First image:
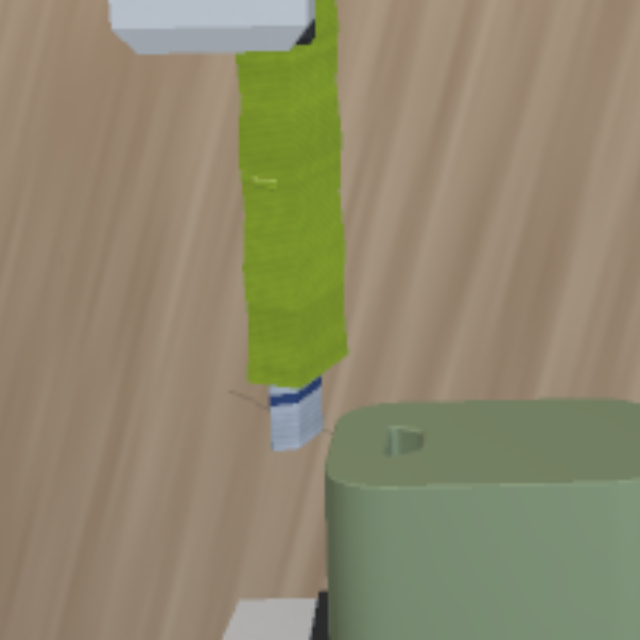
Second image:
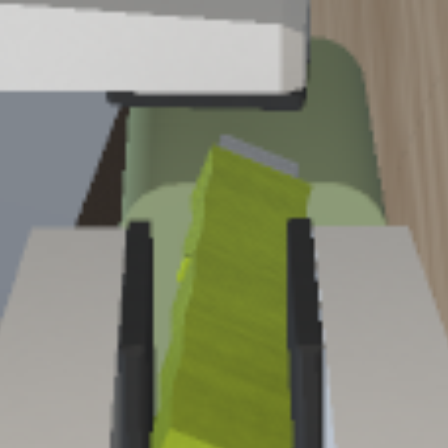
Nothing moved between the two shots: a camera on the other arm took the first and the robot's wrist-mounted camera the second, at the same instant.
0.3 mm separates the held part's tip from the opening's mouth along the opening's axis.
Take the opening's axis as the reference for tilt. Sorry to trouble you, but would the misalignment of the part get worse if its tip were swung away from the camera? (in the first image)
Yes

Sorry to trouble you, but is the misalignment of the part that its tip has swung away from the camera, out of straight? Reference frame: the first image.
Yes

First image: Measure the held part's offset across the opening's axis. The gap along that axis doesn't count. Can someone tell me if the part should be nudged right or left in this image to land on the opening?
It should be nudged right.

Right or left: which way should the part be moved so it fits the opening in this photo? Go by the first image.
right

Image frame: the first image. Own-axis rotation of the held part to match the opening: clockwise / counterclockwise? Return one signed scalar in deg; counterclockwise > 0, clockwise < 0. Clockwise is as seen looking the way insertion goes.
22.1

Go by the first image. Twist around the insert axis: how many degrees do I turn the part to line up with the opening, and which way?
22.1°, counterclockwise
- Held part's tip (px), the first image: [301, 438]
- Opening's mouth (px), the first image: [404, 439]
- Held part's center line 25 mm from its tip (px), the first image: [288, 59]
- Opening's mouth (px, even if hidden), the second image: [259, 251]
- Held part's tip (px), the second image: [255, 157]
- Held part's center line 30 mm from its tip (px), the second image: [225, 400]
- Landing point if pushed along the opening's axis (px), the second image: [255, 155]
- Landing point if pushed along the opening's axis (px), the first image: [301, 442]

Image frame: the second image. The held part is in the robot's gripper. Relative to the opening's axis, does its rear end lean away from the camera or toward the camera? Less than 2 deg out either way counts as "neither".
neither
